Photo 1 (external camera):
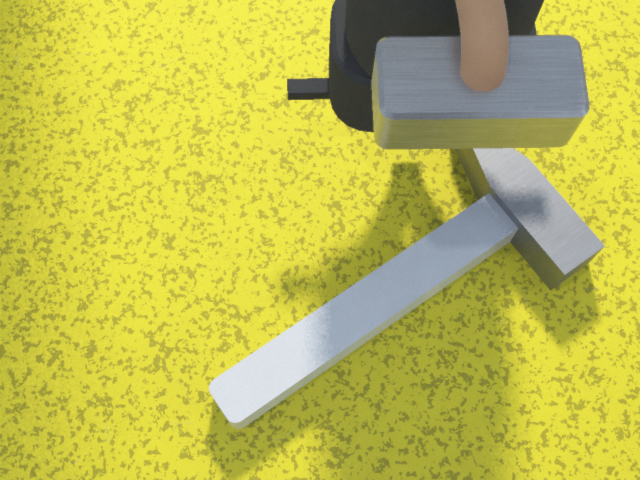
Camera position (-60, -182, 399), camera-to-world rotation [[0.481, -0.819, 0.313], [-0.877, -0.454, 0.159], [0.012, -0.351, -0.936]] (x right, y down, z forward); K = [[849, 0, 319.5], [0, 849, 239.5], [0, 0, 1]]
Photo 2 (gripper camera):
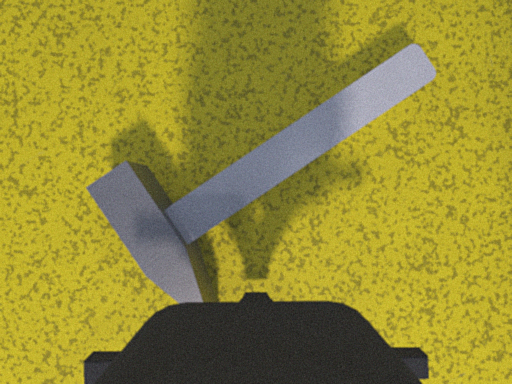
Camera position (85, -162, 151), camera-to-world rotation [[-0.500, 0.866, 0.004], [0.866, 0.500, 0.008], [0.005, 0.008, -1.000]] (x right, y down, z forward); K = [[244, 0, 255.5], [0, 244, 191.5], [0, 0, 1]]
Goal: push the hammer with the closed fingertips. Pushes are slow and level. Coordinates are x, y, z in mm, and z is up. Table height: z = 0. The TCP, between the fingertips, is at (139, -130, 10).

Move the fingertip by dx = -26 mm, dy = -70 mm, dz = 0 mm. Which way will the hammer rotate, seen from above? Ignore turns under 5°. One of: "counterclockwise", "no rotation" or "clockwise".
counterclockwise
